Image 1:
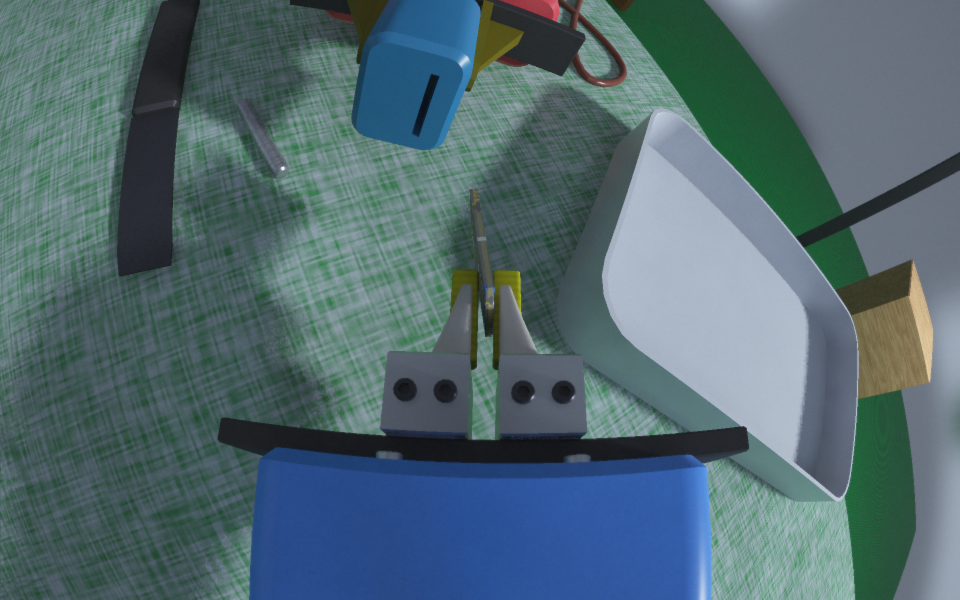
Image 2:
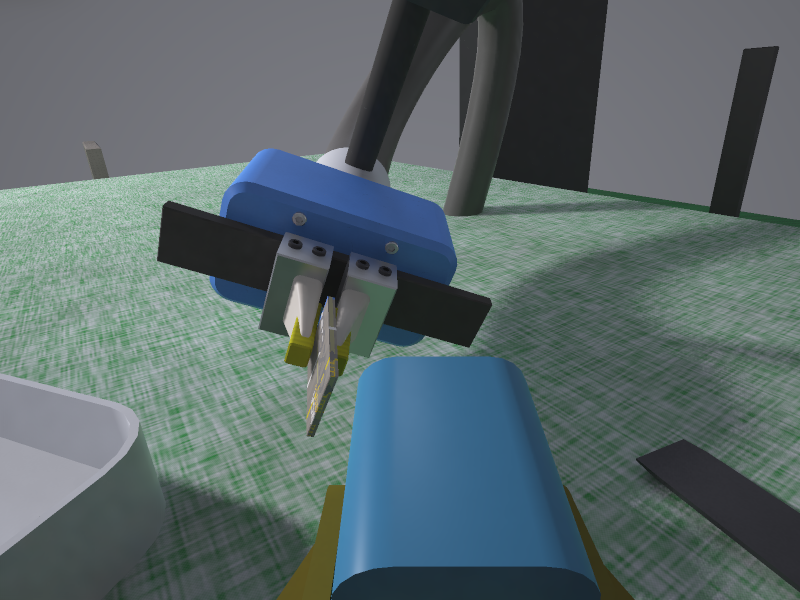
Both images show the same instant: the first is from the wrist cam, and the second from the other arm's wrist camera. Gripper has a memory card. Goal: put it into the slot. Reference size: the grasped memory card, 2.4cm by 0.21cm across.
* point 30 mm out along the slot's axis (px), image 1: (406, 183)
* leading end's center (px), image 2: (321, 408)
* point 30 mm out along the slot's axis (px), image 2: (407, 348)
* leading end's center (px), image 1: (474, 218)
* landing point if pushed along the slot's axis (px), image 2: (305, 486)
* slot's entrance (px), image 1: (424, 107)
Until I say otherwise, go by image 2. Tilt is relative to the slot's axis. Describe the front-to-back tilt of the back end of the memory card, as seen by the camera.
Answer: Leaning toward the camera
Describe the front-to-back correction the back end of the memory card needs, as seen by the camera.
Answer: Leaning away from the camera
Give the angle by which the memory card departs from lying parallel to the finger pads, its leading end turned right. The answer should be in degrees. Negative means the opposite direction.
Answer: 8
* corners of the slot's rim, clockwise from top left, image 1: (431, 73), (439, 76), (418, 137), (411, 135)
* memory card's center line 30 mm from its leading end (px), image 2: (320, 330)
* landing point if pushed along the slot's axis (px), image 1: (479, 159)
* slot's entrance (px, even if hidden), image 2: (408, 435)
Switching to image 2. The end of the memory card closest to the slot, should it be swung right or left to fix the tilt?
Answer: It should be swung left.
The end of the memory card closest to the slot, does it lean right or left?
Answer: It leans right.
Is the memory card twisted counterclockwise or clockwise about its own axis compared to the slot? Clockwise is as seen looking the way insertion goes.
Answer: counterclockwise
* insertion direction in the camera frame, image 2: [0.00, 0.49, -0.87]
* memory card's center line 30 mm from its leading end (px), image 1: (488, 308)
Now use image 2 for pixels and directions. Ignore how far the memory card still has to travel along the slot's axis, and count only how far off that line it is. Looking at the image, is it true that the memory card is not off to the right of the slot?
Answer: Yes
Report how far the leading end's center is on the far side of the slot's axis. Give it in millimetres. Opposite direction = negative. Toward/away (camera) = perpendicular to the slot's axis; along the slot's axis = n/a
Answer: 17.2
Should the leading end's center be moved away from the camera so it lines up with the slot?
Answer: no
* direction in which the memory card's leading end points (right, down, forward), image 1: [-0.12, -0.85, 0.52]
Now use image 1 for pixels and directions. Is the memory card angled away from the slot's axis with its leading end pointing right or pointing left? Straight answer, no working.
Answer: left
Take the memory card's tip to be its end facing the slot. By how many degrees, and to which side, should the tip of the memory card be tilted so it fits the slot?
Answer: 9° to the right
